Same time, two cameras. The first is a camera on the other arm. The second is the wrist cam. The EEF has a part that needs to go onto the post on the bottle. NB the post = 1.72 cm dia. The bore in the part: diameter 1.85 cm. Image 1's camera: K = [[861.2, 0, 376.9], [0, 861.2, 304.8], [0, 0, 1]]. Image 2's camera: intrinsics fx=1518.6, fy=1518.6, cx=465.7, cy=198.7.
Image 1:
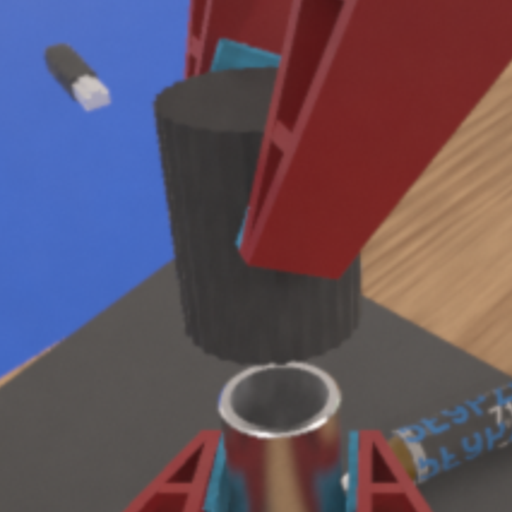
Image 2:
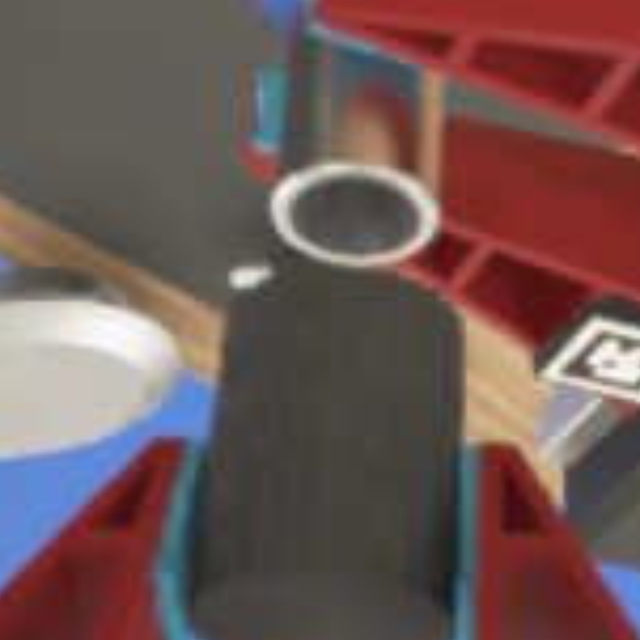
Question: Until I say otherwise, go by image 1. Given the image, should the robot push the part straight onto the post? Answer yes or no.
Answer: Yes. It's lined up and straight, so guide it straight on.
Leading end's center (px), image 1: [273, 314]
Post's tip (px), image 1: [279, 395]
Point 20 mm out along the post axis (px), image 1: [270, 272]
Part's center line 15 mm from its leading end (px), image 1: [265, 212]
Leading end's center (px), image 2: [346, 331]
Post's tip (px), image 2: [354, 218]
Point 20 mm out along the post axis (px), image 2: [341, 389]
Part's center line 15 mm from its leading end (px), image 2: [335, 471]
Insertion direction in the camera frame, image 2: [0.02, -0.80, 0.60]
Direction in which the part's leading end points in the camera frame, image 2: [0.02, -0.80, 0.60]
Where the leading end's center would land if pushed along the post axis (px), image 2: [354, 218]
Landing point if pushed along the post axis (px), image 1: [279, 395]
